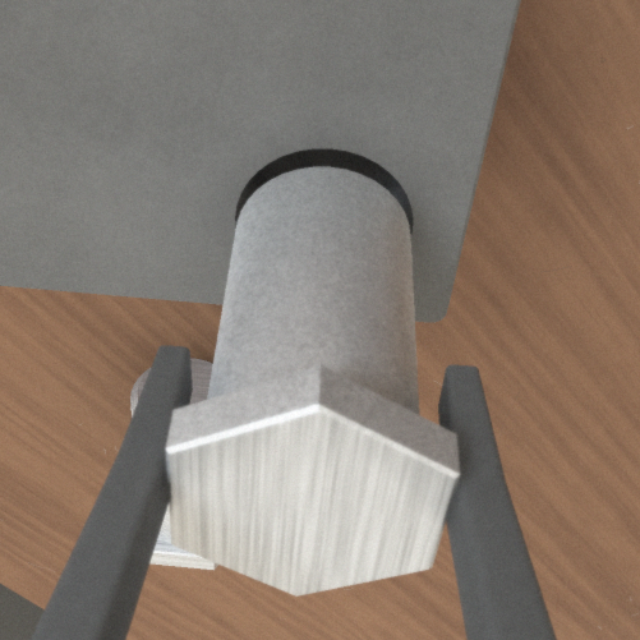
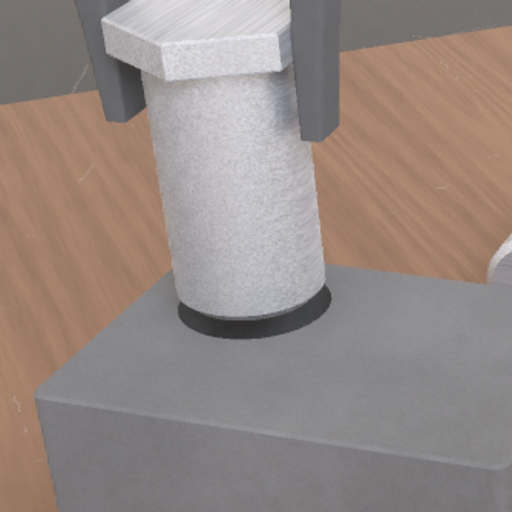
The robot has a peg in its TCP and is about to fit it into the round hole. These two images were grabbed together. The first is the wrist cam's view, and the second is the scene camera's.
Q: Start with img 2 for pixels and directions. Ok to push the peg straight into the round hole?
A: Yes. It's lined up and straight, so guide it straight in.
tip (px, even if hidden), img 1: (322, 233)
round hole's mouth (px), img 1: (323, 225)
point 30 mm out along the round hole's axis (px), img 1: (315, 343)
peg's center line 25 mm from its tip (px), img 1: (316, 332)
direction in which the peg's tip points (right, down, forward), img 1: [0.08, -0.70, 0.71]
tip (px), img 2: (252, 290)
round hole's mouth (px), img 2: (255, 303)
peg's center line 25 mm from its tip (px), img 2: (237, 177)
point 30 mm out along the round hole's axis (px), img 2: (237, 167)
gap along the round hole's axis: 3.0 mm
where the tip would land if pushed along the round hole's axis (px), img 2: (254, 303)
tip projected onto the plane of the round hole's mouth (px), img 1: (323, 223)
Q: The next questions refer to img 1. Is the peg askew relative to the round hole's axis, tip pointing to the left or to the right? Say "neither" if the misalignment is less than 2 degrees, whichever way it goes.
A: neither
